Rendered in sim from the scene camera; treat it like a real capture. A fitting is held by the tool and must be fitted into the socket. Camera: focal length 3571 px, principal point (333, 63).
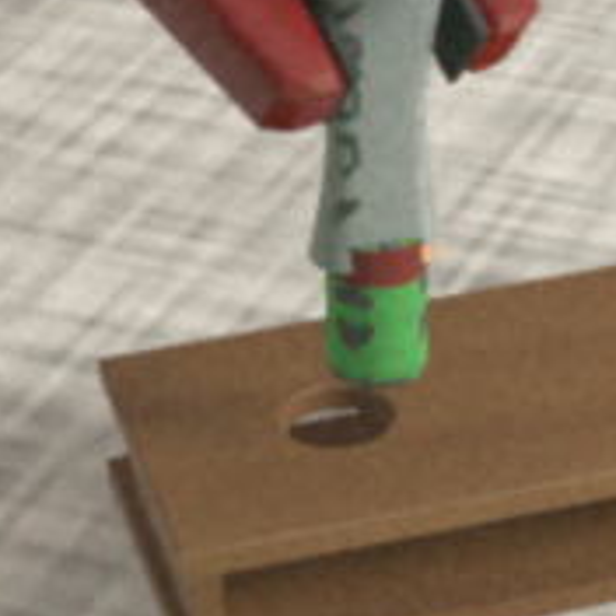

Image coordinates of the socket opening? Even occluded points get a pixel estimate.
(337, 415)
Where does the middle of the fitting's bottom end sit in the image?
(376, 363)
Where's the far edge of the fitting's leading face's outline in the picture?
(375, 338)
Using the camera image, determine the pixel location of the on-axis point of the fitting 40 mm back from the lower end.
(376, 31)
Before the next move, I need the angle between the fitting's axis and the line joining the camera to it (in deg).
58°
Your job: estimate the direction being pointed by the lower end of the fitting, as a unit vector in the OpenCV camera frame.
[0.01, 0.89, 0.45]
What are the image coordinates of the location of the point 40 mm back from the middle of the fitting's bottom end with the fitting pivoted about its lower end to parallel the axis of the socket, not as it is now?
(361, 32)
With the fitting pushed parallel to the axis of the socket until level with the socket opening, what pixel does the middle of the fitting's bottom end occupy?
(380, 452)
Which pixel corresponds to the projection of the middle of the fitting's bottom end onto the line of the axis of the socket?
(332, 327)
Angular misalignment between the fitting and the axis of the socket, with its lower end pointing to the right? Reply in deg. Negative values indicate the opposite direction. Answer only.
-2
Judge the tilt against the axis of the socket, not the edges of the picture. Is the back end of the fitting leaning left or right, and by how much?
Right, 2°
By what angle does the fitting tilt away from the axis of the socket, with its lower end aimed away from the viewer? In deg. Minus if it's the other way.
0
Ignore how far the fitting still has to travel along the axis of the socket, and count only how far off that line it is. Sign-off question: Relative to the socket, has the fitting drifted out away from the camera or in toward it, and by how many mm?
In toward the camera, 7.8 mm
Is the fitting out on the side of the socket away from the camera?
No
